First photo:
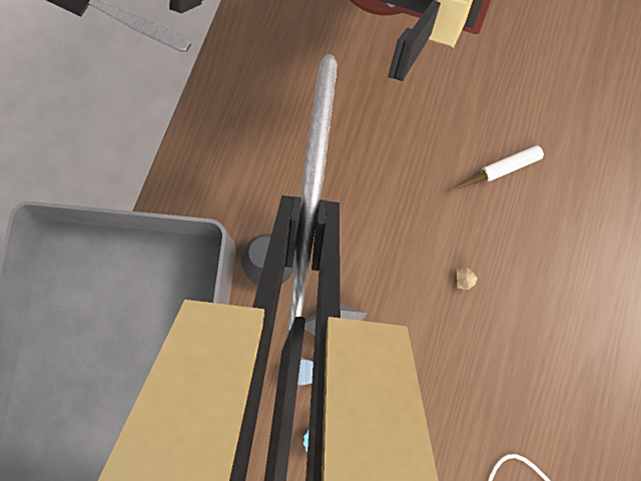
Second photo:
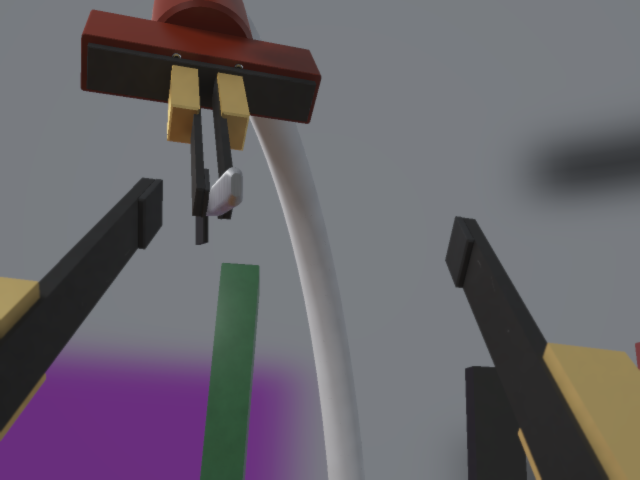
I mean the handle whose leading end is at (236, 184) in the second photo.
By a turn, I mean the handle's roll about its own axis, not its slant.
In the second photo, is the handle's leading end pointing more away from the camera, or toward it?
Toward
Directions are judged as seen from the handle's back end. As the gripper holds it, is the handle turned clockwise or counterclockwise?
Clockwise
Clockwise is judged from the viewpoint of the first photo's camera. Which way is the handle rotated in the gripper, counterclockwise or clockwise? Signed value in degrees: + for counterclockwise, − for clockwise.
-5
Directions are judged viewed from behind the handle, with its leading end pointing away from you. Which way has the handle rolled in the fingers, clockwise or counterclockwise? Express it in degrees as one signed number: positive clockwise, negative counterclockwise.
5
